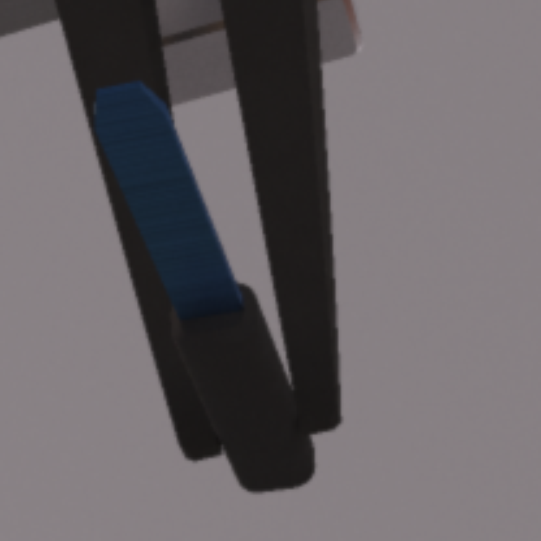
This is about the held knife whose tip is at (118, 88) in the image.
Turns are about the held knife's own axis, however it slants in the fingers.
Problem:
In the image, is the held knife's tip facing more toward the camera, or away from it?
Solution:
toward
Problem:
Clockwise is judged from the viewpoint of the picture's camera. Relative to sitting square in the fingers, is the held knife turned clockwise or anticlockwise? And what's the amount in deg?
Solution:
6° clockwise
